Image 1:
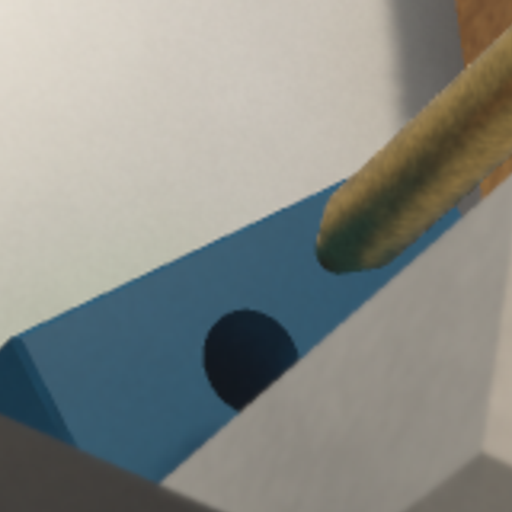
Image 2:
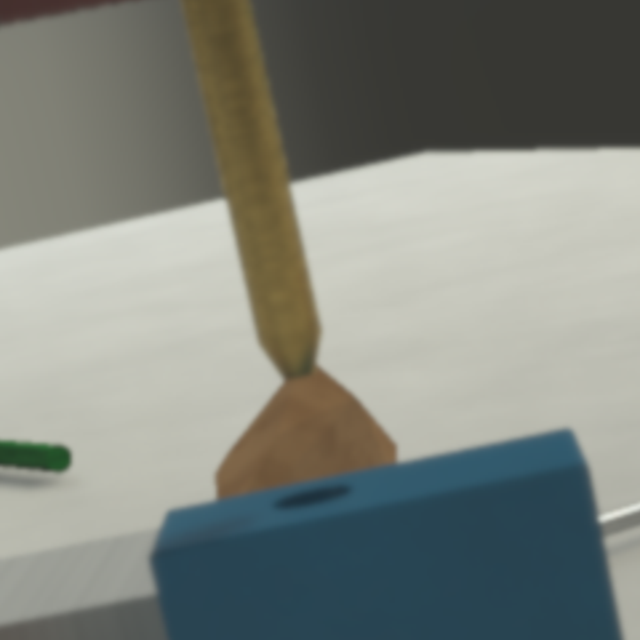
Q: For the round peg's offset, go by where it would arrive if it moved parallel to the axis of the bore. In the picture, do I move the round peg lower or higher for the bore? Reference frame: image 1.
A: Move it lower in the picture.

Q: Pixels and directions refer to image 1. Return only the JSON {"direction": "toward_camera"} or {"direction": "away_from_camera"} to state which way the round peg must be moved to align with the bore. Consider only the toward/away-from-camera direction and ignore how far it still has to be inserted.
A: {"direction": "toward_camera"}

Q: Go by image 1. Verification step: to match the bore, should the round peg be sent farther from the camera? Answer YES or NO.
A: NO

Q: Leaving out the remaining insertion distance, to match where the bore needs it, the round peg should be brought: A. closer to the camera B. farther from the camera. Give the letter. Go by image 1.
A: A
